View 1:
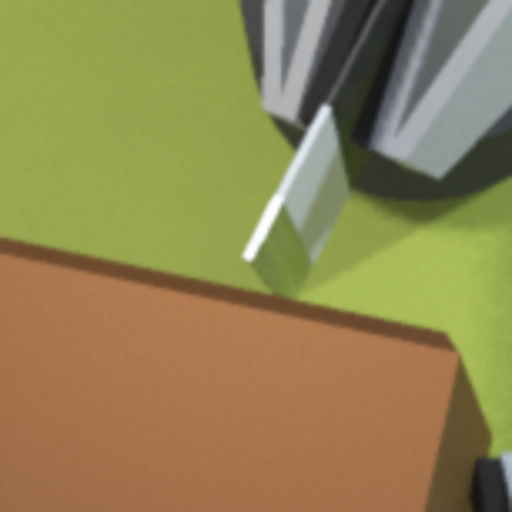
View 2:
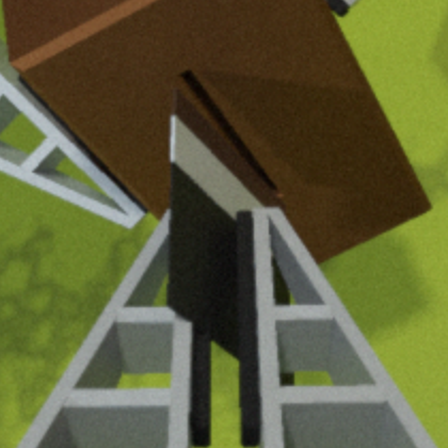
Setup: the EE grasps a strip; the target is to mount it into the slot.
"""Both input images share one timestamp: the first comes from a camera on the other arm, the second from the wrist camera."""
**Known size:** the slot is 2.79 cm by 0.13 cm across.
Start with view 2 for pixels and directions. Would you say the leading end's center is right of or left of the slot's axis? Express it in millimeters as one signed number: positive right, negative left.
-0.6
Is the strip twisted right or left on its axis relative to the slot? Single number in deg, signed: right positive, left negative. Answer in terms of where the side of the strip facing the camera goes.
-5
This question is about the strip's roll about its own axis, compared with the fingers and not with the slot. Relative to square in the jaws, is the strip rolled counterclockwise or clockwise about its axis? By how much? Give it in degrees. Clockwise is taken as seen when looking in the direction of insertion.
Counterclockwise, 29°
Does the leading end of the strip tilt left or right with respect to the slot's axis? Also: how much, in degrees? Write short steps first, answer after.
Leading end at [233, 150]
20 mm back along its center line: [236, 300]
If it were straight, that would be at [278, 286]
The difference has a component of 45.4 px left
At about 9.39 px/mm, that's 45.4 / 9.39 = 4.8 mm
Its rear end leans asin(4.8 / 20) = 14° that way, so its leading end points right
Final answer: Right, 14°
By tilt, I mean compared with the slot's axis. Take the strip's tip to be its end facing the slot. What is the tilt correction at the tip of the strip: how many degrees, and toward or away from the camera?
3° away from the camera
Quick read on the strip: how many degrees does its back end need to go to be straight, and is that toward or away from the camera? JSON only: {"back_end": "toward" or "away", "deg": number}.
{"back_end": "toward", "deg": 3}
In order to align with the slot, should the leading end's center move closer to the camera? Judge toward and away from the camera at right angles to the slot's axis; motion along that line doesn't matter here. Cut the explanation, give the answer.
No
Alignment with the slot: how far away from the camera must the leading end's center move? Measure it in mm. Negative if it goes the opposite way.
1.9
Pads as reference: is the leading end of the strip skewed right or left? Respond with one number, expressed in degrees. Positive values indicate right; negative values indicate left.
0
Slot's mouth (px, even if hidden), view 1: [260, 338]
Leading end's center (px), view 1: [269, 287]
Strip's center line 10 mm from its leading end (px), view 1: [338, 155]
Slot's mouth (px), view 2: [235, 140]
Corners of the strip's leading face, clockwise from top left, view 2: [176, 92], [179, 90], [282, 201], [279, 202]
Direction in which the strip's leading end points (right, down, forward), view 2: [-0.02, -0.78, 0.63]
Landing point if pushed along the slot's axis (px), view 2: [227, 131]
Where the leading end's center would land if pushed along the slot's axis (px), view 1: [258, 334]
